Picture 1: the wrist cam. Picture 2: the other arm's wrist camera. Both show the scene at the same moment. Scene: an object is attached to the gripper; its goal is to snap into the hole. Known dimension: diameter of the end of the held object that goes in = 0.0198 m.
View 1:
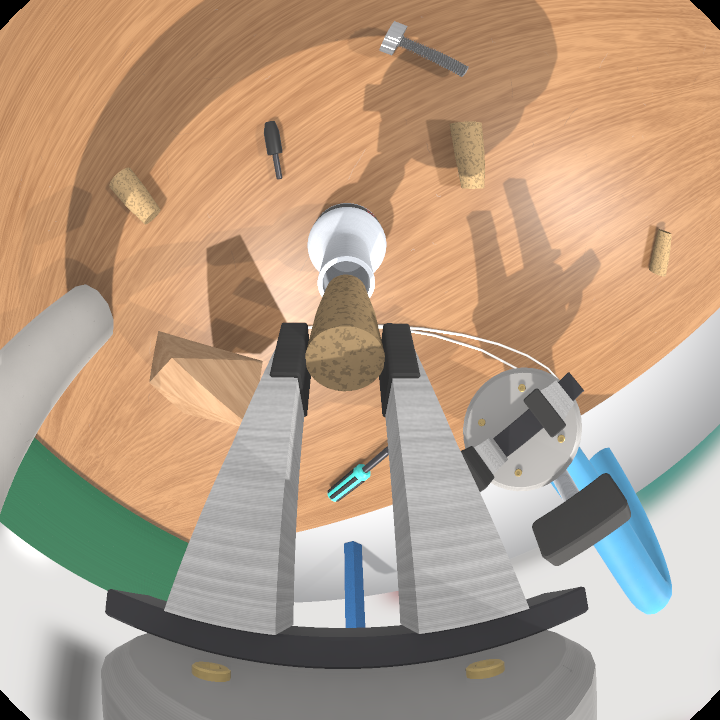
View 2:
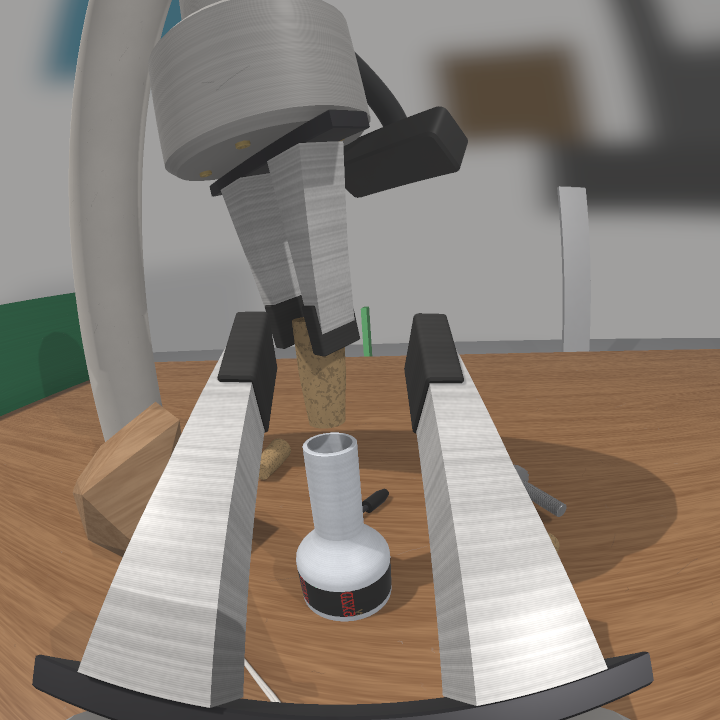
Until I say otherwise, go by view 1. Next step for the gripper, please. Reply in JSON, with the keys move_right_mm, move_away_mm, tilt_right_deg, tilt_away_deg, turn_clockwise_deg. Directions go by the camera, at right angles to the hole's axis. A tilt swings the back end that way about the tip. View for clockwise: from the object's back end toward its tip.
{"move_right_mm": 0.1, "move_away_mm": 0.0, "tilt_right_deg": 0, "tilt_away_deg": 0, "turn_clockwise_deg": 0}
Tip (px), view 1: (345, 293)
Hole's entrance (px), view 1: (346, 283)
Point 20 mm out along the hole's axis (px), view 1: (346, 303)
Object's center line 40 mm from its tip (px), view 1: (345, 350)
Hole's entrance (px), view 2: (329, 443)
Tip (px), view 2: (327, 421)
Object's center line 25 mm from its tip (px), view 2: (321, 365)
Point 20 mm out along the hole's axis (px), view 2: (325, 400)
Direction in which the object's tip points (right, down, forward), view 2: [0.07, 0.97, 0.22]
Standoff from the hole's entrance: 10 mm
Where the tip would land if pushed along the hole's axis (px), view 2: (329, 443)
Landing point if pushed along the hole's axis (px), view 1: (346, 283)
